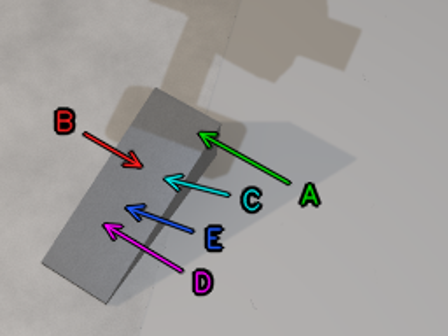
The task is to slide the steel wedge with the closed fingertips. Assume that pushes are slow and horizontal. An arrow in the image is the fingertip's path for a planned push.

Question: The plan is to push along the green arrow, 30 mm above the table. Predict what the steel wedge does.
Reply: It slides, and turns counterclockwise by about 10° (seen from above).
